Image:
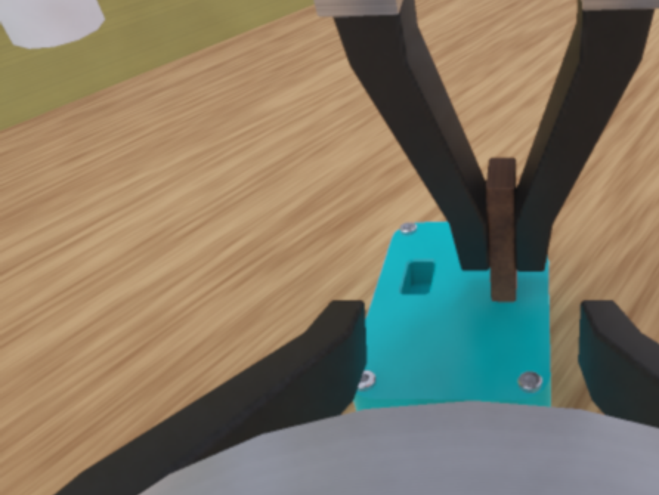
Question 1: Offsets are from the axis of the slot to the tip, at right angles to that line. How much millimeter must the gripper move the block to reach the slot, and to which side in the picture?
27 mm to the left
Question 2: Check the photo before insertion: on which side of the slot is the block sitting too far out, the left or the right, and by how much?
The right, 27 mm
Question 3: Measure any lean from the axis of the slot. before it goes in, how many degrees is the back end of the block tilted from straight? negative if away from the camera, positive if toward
+3°
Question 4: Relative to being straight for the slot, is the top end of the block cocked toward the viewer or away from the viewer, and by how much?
Toward the viewer, 3°
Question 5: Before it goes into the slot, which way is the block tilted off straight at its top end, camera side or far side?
Camera side
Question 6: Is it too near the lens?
Yes
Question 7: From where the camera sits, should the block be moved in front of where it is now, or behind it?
behind
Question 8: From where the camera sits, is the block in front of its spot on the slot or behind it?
in front
